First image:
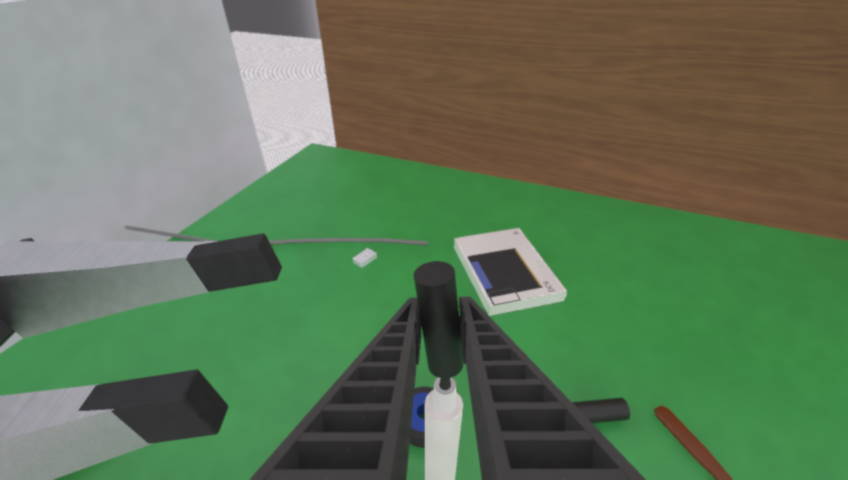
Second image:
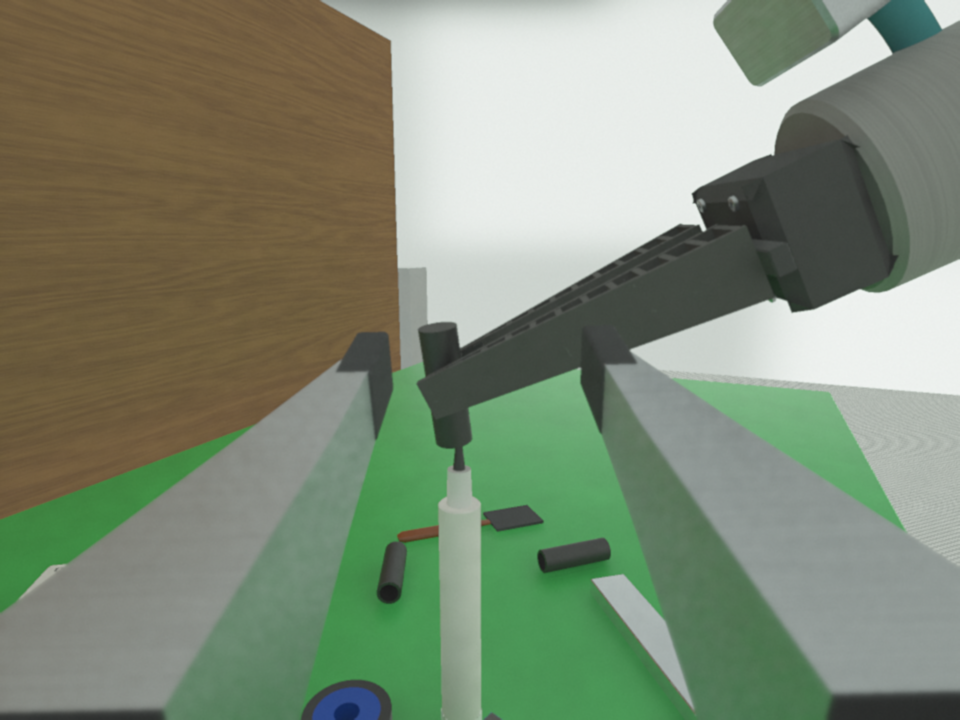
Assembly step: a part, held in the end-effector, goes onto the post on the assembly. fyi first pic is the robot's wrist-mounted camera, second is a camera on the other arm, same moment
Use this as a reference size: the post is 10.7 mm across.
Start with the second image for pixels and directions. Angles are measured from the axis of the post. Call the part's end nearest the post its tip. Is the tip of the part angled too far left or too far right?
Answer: Too far right
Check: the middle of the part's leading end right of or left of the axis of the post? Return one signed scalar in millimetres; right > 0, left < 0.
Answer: -1.9
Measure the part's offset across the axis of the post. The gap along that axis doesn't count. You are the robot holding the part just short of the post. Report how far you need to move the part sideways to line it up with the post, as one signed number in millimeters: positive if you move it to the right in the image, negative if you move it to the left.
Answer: +1.9 mm
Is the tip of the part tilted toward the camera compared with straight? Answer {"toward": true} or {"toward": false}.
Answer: {"toward": false}
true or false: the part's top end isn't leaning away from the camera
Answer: true
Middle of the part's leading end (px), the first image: [445, 364]
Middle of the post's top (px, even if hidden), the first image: [445, 371]
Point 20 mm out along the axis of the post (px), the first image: [447, 341]
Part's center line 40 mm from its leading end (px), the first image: [436, 291]
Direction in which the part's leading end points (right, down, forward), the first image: [0.12, 0.85, 0.51]
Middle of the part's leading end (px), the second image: [454, 440]
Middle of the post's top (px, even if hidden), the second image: [458, 445]
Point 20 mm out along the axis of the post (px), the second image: [458, 398]
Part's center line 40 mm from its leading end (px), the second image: [440, 347]
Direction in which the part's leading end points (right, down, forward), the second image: [0.12, 0.94, 0.31]
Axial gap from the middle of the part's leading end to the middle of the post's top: 2.2 mm
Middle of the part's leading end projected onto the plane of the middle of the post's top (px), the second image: [454, 445]
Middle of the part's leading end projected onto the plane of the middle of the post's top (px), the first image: [445, 367]
